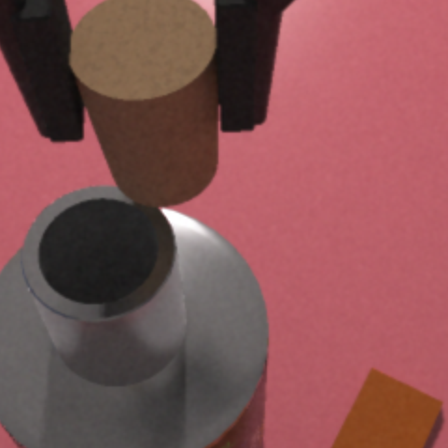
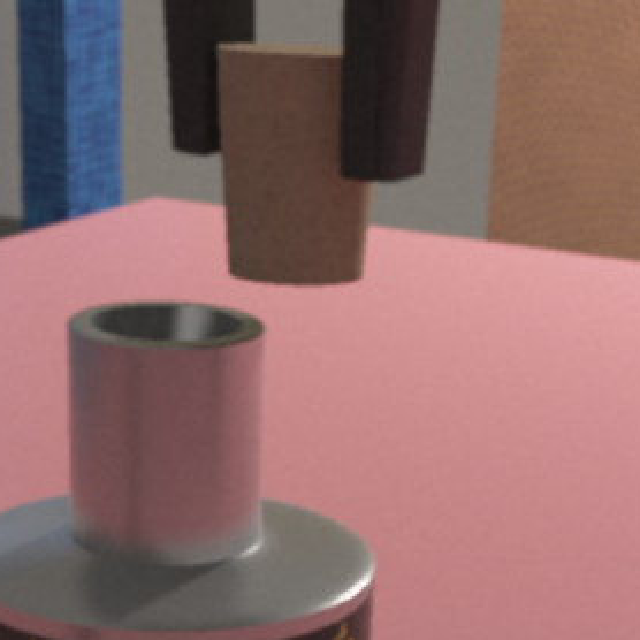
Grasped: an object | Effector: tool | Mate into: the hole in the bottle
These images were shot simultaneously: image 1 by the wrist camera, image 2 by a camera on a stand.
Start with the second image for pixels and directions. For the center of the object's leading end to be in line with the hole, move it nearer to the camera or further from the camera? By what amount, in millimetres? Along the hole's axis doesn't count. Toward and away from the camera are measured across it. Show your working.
The second image: leading end at [295, 274], hole at [166, 322]
The first image: leading end at [164, 162], hole at [98, 249]
Let g be the gap along the axis, d the offset away from the second image's camera, and s the offset to the right in the second image
s ≈ 19.9 mm
In the second image it looks 7.9 mm out along the axis: 0.97 g + 0.23 d - 0.01 s = 7.9
In the first image it looks 12.9 mm out along the axis: 0.51 g + 0.81 d + 0.31 s = 12.9
Solving: g = 7.5 mm, d = 3.6 mm
Answer: Nearer, 3.6 mm
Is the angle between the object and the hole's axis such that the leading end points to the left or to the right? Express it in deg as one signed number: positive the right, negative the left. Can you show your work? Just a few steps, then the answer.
Leading end at [295, 274]
30 mm back along its center line: [299, 74]
If it were straight, that would be at [302, 75]
The difference has a component of 1.8 px to the left
At about 6.63 px/mm, that's 1.8 / 6.63 = 0.3 mm
Its top leans asin(0.3 / 30) = 1° that way, so its leading end points to the right
Answer: +1
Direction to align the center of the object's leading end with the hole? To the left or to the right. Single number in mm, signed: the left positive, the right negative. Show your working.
Leading end at [295, 274], hole at [166, 322]
Gap along the axis ≈ 7.4 mm
Pushed straight in, it lands at [294, 321]
Its miss has a component of 127.3 px to the right
Scale that way ≈ 6.39 px/mm
Offset = 127.3 / 6.39 = 19.9 mm
Answer: +19.9
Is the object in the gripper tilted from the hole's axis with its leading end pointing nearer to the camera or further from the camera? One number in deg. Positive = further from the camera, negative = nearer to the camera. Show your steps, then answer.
If it were straight, the object would be seen about 78° from end-on
It's seen about 81° from end-on
Its top leans 81 - 78 = 3° further from the camera, so its leading end points nearer to the camera
Answer: -3
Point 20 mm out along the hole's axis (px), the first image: [82, 194]
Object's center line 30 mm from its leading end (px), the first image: [144, 57]
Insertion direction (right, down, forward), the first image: [0.07, 0.50, 0.86]
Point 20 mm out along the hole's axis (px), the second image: [167, 191]
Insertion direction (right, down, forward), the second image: [-0.05, 0.91, 0.40]
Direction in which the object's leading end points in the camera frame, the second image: [-0.04, 0.93, 0.36]
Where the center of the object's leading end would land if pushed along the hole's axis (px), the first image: [167, 183]
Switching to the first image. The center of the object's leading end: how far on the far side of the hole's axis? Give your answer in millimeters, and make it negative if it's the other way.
+12.1
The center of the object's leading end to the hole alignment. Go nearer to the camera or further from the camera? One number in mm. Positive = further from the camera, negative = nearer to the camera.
-12.1
